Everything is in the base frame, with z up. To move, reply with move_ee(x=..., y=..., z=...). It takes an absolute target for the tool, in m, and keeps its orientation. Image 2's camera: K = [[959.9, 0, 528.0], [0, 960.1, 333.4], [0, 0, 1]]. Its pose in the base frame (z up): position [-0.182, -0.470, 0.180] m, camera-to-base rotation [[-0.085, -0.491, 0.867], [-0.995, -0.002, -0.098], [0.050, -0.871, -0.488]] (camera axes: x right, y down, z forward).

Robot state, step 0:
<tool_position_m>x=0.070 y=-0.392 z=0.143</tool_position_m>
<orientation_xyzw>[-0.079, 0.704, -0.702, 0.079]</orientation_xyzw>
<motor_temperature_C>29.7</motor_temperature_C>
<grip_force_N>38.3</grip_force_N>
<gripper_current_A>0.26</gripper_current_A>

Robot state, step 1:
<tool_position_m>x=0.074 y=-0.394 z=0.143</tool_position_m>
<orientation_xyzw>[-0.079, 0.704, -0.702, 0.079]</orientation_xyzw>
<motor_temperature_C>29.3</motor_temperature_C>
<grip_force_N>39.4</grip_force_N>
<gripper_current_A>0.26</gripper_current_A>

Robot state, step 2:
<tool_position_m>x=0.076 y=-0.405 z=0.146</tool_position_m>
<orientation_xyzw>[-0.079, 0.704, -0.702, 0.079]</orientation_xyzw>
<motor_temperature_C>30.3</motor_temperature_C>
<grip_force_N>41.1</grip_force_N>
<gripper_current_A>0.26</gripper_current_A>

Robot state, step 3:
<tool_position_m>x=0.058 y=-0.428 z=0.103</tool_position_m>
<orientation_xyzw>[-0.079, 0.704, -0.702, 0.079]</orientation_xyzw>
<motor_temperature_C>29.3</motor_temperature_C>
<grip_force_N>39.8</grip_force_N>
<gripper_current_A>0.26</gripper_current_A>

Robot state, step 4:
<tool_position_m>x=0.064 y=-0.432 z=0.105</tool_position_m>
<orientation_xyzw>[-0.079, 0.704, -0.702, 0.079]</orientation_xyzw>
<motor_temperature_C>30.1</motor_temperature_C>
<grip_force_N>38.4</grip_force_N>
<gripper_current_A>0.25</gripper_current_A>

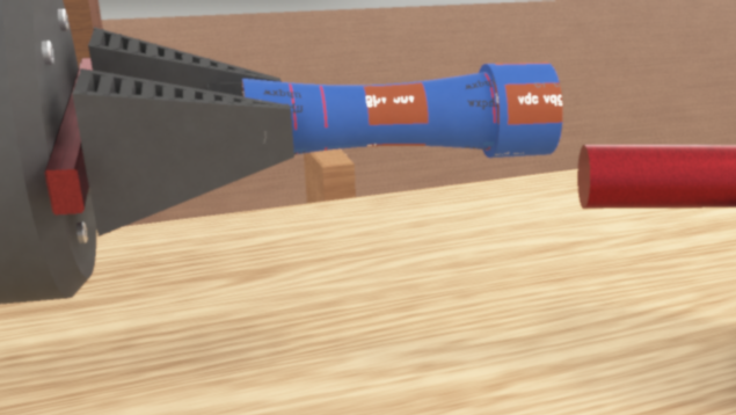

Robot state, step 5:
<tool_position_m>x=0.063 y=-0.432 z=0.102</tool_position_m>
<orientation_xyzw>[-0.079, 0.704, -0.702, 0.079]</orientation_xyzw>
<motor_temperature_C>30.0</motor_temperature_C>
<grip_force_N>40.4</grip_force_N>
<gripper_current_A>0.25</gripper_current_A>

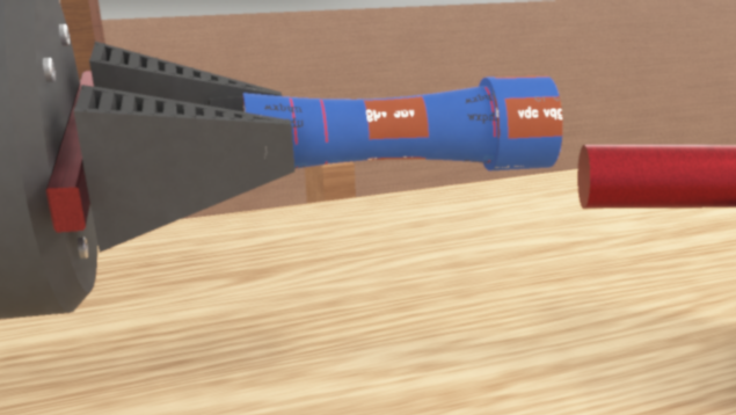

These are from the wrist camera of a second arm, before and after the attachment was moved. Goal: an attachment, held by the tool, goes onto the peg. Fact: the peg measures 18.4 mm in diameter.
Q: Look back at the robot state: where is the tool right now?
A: x=0.063 y=-0.432 z=0.102

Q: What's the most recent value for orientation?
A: [-0.079, 0.704, -0.702, 0.079]

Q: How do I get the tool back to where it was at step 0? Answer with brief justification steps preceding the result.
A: Now at x=0.063 y=-0.432 z=0.102
Move by x=0.007 y=0.040 z=0.041
x: 0.063 + 0.007 = 0.070
y: -0.432 + 0.040 = -0.392
z: 0.102 + 0.041 = 0.143
So: move_ee(x=0.070, y=-0.392, z=0.143)

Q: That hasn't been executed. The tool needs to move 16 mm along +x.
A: move_ee(x=0.079, y=-0.432, z=0.102)
